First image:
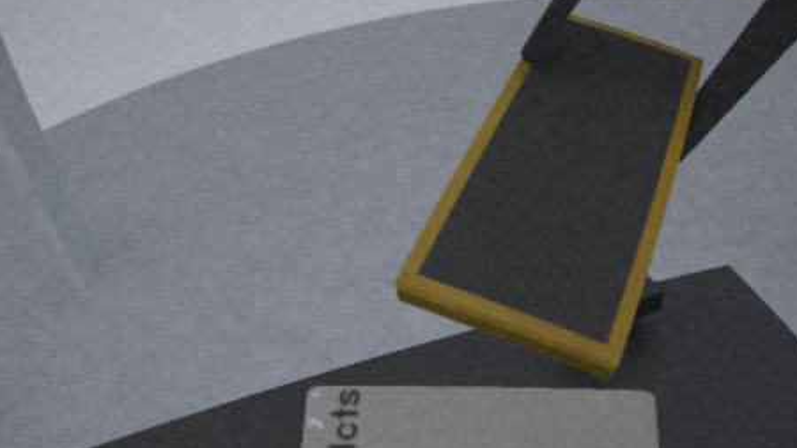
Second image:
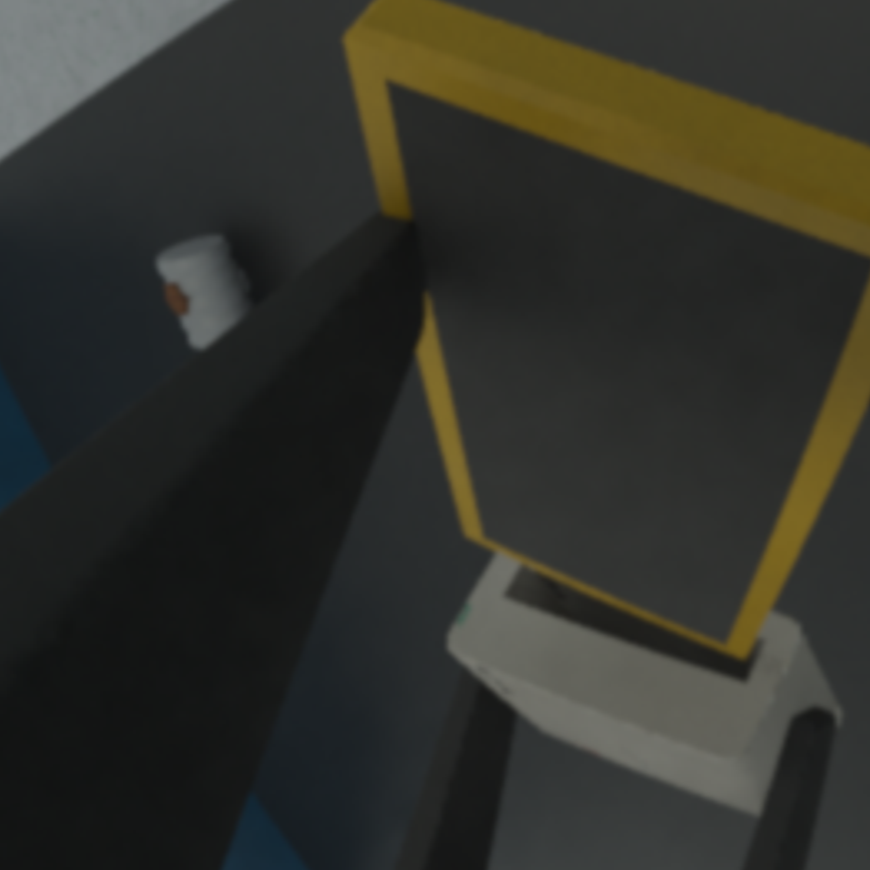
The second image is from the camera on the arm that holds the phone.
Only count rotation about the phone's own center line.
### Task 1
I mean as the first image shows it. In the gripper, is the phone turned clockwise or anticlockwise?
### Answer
anticlockwise
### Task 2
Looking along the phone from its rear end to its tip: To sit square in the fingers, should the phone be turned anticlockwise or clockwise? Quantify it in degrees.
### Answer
anticlockwise, 22°
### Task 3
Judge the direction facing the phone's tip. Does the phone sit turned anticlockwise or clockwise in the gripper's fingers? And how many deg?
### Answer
anticlockwise, 22°
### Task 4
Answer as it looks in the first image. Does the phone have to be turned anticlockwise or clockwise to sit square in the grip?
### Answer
clockwise
